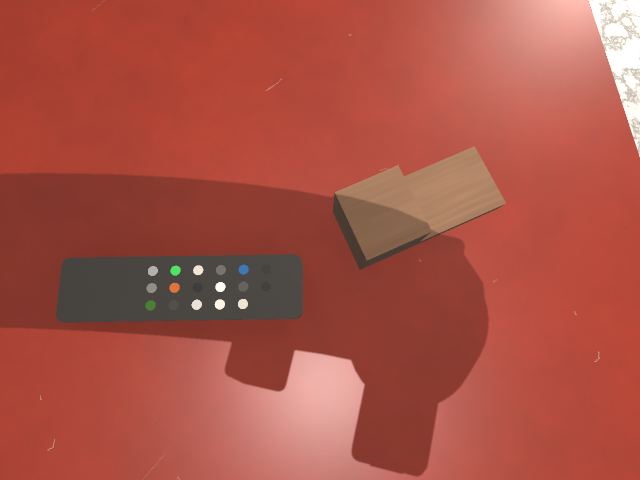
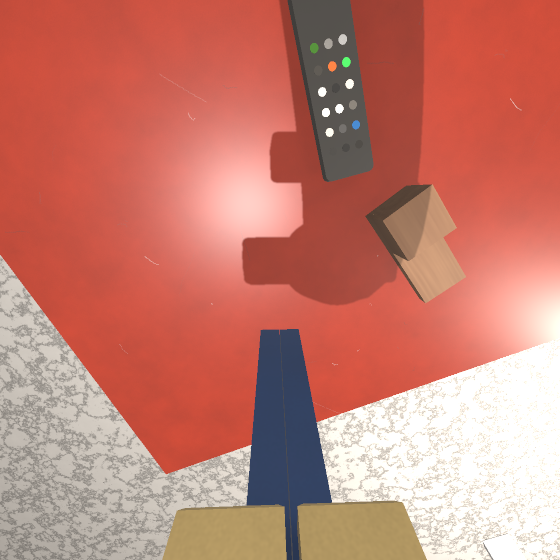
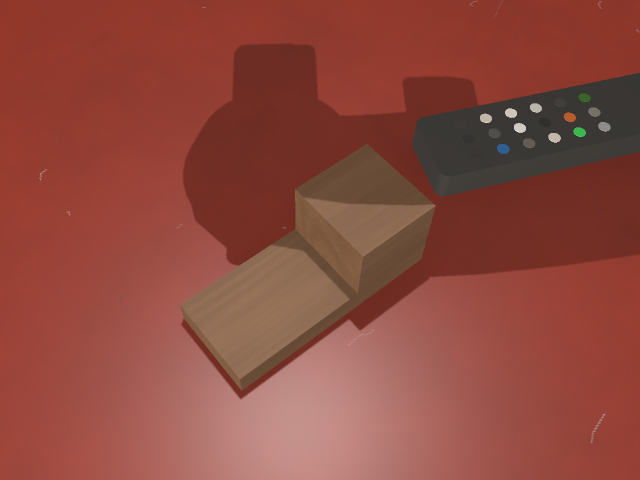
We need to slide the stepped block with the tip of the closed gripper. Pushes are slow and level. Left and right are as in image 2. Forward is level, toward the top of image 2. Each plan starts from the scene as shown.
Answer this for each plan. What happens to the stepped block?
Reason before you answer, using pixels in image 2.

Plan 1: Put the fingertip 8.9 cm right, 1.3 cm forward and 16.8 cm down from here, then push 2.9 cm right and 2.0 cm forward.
Center of mass: (413, 235)
Path: (363, 247) to (393, 226)
Looking along the push, its line passes 1.9 cm left of the center of mass.
Pushing on the left turns it clockwise.
Answer: It slides, and turns clockwise by about 20° (seen from above).

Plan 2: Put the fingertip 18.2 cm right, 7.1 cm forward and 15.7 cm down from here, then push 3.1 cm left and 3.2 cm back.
Center of mass: (413, 235)
Path: (472, 187) to (432, 223)
Looking along the push, its line passes 0.1 cm right of the center of mass.
That leaves almost no lever to turn it.
Answer: It slides along with almost no turn.
